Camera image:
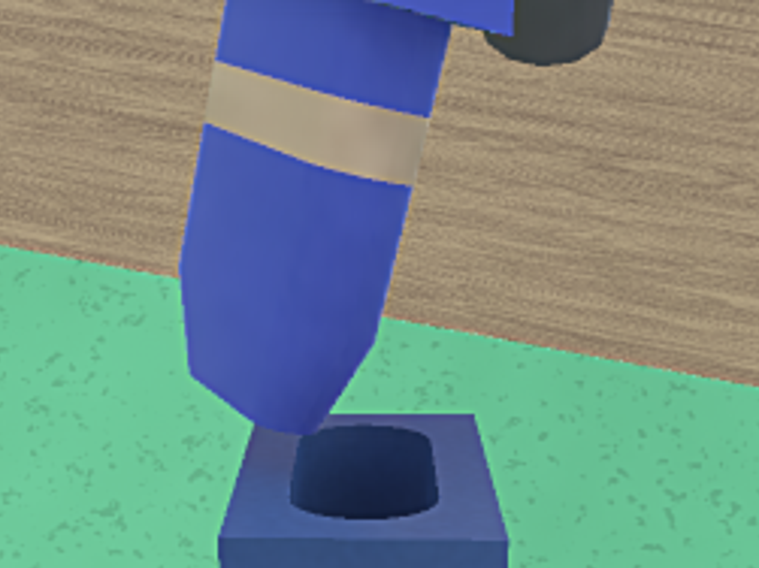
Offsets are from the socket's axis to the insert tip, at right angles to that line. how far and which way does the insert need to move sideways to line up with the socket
7 mm right
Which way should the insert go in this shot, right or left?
It should go right.
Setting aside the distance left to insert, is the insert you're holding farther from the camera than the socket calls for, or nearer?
Farther
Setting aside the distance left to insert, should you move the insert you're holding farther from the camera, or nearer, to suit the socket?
Nearer
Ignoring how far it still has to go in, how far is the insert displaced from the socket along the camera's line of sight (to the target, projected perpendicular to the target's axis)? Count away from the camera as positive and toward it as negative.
+2 mm
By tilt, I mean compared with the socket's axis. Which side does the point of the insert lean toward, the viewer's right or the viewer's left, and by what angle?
The viewer's left, 12.7°
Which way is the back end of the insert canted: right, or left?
It's canted right.
